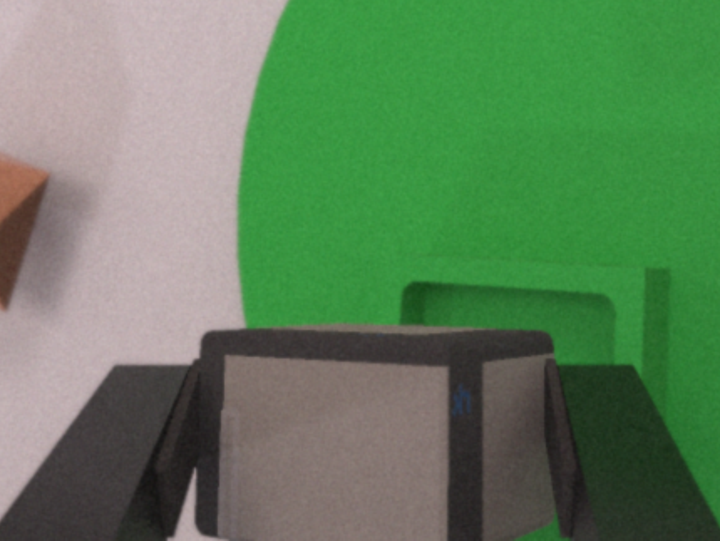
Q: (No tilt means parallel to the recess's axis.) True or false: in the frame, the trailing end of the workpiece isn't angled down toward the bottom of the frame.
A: True
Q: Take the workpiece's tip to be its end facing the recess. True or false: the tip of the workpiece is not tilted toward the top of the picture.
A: True
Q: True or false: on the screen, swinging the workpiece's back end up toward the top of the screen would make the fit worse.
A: True
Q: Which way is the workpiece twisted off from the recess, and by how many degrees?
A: Counterclockwise, 3.1°
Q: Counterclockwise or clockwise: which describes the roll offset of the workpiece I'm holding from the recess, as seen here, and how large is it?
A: Counterclockwise, 3.1°.
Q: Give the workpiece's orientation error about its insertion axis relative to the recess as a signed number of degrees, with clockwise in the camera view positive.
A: -3.1°
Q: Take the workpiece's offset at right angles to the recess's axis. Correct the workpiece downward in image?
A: No
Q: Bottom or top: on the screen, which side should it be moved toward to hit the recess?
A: top
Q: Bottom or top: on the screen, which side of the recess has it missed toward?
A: bottom
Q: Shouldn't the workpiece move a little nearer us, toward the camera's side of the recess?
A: No
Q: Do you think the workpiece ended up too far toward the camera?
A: Yes
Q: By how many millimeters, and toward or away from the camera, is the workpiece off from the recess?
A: 1 mm toward the camera.
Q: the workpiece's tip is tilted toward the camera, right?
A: yes
